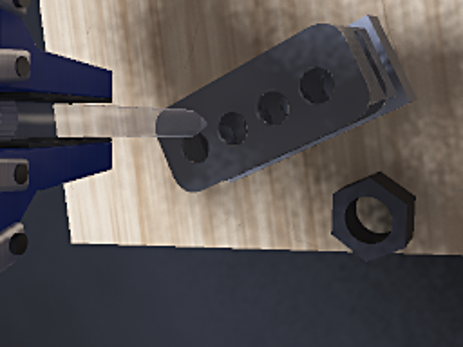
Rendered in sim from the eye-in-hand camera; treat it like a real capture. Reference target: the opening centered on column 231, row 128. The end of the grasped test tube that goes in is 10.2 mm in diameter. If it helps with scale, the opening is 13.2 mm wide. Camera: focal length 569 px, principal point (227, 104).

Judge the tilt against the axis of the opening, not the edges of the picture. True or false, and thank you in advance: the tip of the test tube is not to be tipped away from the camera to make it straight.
False
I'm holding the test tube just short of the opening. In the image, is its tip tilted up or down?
Down
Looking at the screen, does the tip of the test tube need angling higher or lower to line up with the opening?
Higher
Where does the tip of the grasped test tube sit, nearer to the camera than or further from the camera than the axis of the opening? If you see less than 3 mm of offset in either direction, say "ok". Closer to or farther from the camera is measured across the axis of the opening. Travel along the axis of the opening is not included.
Further
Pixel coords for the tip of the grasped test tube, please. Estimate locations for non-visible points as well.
(204, 123)
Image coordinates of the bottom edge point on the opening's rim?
(235, 144)
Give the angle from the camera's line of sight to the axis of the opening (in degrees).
30
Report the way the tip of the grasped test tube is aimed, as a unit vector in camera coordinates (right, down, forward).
[0.56, 0.04, 0.83]
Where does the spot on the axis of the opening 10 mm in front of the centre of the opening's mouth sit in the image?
(218, 131)
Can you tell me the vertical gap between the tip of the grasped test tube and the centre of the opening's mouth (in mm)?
9
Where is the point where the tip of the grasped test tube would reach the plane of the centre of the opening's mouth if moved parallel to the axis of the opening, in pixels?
(215, 121)
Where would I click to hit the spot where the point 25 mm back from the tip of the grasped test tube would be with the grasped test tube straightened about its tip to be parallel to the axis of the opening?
(167, 131)
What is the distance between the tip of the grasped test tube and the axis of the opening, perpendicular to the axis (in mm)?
8
